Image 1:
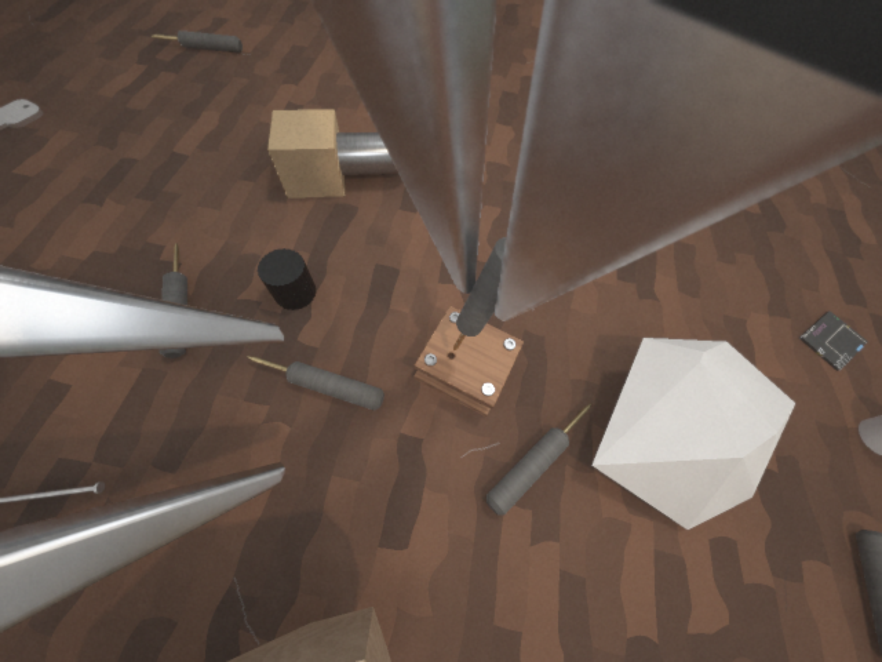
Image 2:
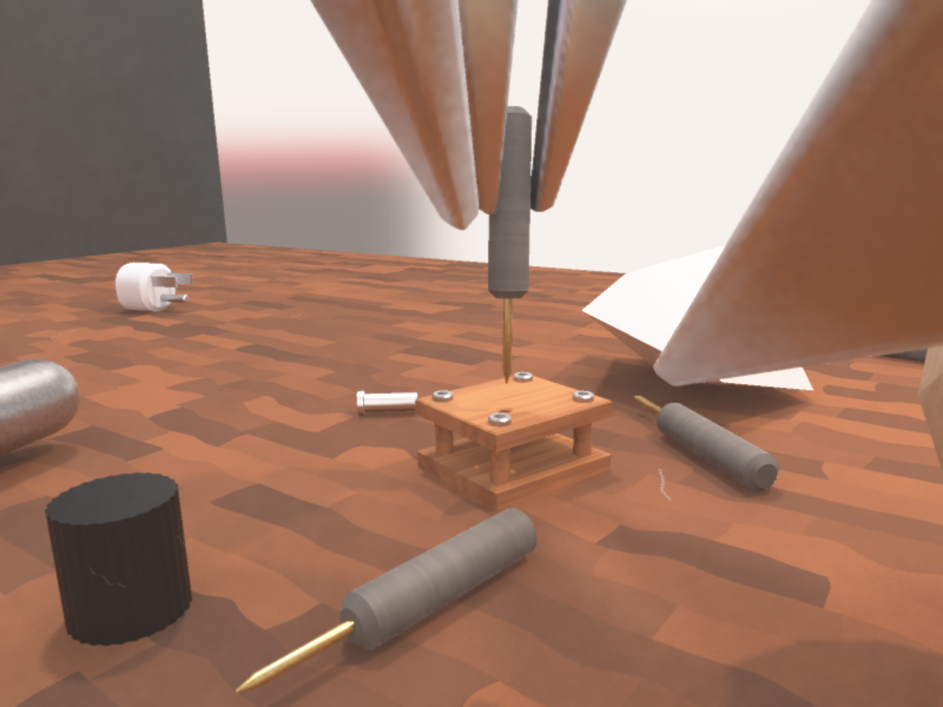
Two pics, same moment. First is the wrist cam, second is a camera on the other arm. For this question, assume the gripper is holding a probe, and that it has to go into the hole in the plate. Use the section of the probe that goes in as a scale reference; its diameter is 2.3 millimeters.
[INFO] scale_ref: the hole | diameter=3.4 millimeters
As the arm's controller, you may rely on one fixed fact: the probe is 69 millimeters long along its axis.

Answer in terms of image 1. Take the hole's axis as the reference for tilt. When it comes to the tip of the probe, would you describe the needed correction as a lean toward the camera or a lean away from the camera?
Away
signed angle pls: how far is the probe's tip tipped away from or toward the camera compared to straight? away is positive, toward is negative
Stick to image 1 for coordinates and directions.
-4°
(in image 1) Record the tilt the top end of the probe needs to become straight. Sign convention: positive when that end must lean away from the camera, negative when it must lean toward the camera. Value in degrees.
-4°
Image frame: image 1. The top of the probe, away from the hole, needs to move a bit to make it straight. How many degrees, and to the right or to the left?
8° to the left
